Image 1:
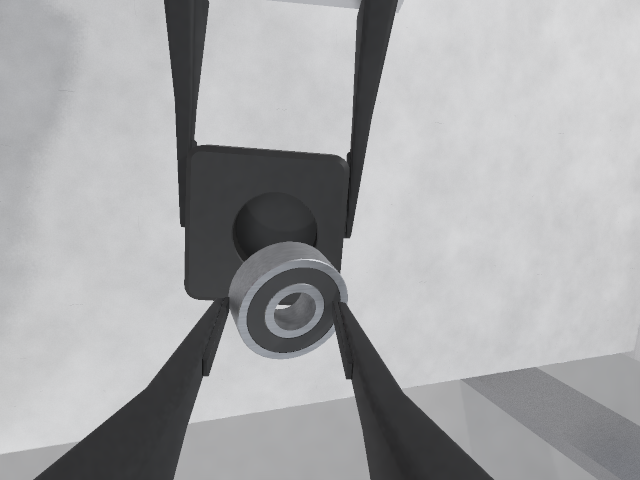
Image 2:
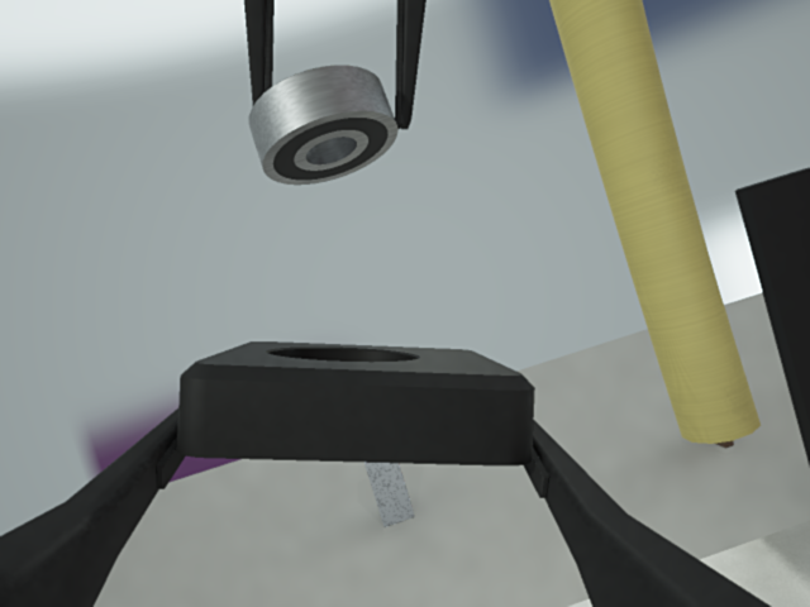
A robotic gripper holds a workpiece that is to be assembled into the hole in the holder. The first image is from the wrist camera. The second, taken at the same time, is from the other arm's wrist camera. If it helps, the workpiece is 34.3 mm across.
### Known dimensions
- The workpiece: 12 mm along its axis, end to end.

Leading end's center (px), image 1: [282, 291]
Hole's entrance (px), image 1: [275, 235]
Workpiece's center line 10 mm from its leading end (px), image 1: [293, 308]
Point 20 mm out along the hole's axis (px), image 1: [272, 246]
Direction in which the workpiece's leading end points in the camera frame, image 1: [-0.37, -0.41, 0.83]
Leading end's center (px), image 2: [331, 151]
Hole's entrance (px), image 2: [344, 353]
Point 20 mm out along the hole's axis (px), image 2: [347, 267]
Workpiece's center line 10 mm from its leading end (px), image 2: [319, 115]
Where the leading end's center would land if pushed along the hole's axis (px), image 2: [322, 350]
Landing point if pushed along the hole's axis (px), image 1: [287, 253]

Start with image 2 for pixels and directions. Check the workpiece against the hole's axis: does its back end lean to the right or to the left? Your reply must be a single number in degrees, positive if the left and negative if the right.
+20

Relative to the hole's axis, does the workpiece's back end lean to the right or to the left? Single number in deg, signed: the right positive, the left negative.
-20

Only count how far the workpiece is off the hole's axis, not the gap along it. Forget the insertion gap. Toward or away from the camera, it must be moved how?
Toward the camera

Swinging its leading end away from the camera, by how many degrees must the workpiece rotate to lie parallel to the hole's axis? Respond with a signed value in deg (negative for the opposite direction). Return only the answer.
+13

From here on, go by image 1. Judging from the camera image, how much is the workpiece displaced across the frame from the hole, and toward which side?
5 mm toward the right

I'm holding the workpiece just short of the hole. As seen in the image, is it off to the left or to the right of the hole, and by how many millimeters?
To the right, 5 mm
